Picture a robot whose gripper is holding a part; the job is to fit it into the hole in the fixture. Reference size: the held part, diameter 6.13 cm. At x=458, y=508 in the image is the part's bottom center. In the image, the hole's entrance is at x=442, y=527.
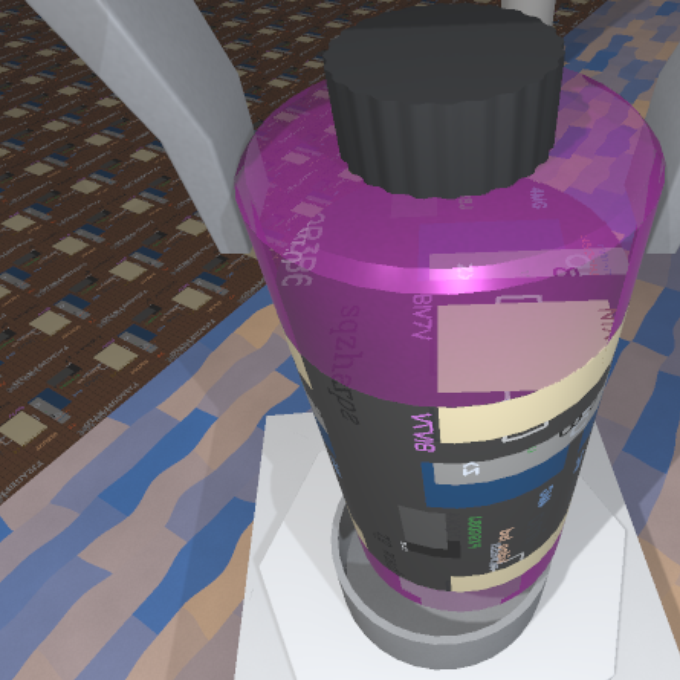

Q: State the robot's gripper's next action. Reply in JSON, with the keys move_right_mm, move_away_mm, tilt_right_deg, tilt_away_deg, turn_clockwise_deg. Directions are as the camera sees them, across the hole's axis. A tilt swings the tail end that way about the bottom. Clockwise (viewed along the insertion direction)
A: {"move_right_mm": -4.9, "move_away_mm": -4.0, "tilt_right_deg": 2, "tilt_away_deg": 3, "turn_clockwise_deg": 0}
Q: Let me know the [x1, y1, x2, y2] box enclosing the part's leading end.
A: [364, 430, 554, 605]
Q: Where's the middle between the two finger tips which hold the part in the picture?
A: x=447, y=216
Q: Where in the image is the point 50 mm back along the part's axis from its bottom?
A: x=455, y=412
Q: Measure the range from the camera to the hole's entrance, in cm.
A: 18.1 cm
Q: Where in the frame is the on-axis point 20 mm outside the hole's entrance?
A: x=442, y=493
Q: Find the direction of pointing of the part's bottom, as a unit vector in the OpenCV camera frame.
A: [0.05, 0.63, 0.77]
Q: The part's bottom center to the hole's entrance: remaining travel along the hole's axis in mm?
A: 5 mm
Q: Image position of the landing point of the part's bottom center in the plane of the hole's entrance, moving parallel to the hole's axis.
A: x=458, y=516
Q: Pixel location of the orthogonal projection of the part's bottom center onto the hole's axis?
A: x=442, y=520
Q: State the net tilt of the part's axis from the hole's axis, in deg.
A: 4 degrees
